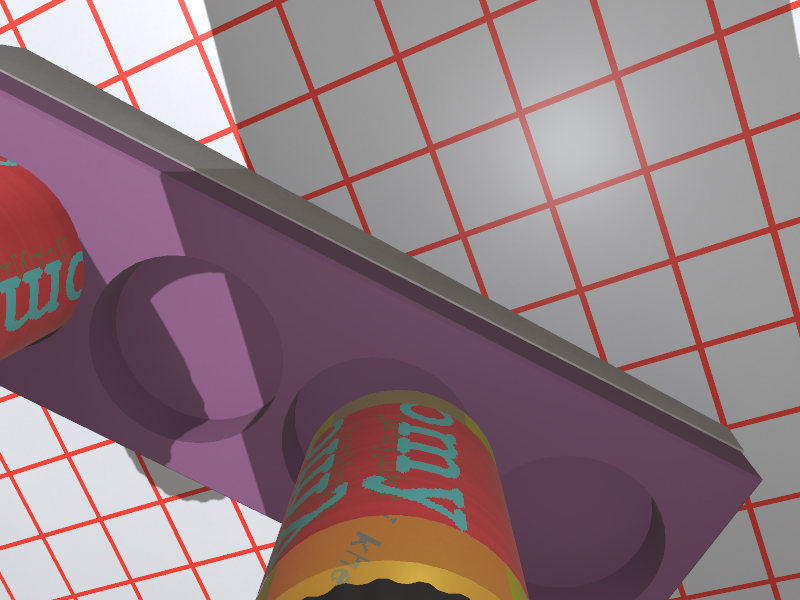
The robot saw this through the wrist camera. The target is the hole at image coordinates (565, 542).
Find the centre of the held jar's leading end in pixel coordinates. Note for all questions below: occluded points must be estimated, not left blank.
(400,476)

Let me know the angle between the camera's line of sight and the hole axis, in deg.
36.4

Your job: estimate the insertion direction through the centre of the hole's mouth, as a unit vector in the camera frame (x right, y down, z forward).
[0.09, -0.29, 0.95]

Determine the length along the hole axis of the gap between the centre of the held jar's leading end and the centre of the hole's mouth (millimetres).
2.6

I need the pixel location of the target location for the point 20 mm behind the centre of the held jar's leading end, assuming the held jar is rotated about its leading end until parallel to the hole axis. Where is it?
(389,536)

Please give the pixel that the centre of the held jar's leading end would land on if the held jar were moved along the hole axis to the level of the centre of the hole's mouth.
(401,469)

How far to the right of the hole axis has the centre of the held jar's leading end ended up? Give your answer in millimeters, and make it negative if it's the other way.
-33.9

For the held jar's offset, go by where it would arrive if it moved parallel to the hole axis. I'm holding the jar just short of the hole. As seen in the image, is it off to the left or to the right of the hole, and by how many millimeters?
To the left, 33.9 mm

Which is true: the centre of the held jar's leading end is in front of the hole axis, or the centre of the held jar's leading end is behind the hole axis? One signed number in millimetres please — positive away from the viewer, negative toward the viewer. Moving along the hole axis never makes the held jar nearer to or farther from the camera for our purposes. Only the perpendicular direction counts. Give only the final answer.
-17.5

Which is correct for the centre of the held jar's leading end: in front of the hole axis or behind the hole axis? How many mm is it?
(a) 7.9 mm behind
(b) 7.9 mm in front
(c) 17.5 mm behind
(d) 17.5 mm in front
d

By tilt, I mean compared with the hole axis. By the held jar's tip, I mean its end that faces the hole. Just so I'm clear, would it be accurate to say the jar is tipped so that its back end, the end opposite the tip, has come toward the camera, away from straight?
Yes

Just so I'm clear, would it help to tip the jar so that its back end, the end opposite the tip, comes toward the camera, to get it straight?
No

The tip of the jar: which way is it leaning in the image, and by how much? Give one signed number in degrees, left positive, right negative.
4.6°

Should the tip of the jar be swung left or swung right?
It should be swung right.
